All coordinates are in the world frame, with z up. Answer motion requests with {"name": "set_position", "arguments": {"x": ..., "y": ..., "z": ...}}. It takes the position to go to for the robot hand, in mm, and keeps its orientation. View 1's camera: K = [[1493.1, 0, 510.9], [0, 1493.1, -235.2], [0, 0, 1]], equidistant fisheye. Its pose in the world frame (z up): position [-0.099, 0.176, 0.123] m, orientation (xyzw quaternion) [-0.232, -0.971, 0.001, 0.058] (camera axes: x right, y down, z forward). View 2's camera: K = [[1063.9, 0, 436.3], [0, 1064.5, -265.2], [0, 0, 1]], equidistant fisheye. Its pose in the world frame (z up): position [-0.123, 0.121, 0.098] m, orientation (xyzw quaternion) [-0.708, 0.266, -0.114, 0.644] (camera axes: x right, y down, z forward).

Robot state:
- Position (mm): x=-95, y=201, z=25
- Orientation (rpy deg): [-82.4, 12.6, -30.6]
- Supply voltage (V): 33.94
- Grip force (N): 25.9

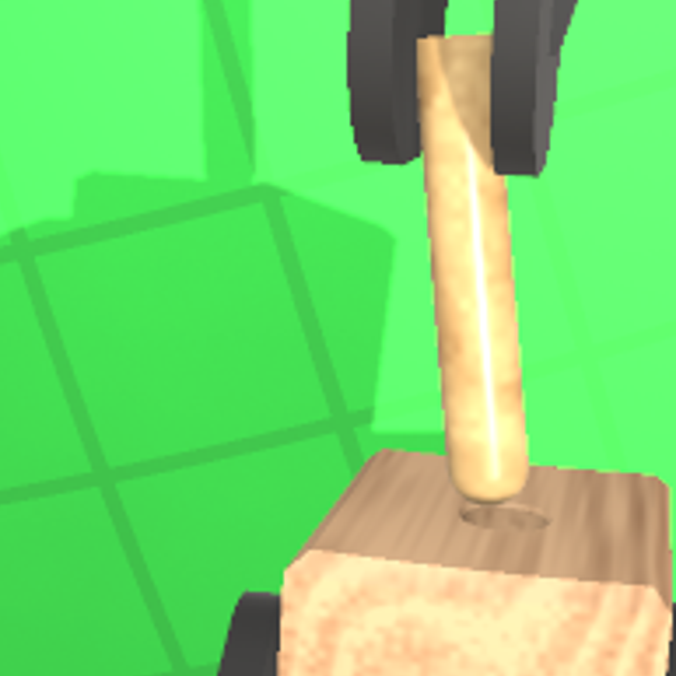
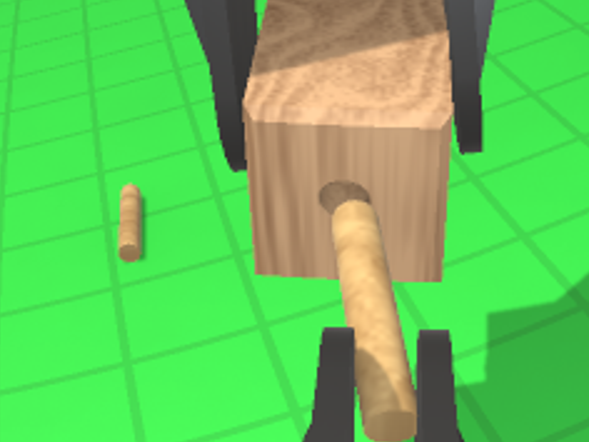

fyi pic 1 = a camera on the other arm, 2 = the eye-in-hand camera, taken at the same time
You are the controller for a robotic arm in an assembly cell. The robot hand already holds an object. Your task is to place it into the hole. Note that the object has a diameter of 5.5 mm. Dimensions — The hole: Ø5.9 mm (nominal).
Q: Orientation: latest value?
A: [-82.4, 12.6, -30.6]

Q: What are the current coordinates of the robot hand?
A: x=-95, y=201, z=25
